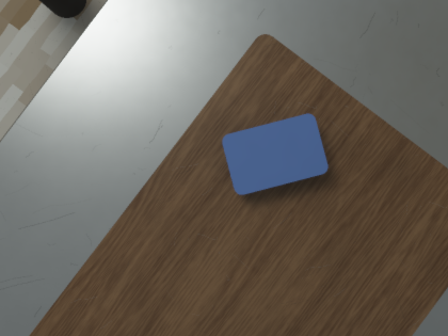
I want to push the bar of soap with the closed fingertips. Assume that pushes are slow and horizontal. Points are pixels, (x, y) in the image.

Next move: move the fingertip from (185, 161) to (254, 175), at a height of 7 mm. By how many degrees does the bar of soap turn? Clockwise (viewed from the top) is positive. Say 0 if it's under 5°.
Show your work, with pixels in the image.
In the image, it goes mostly right.
The center of mass is at (273, 154).
The push's line passes below the center of mass.
Pushing right, below the center of mass, turns it counterclockwise.
Answer: -13
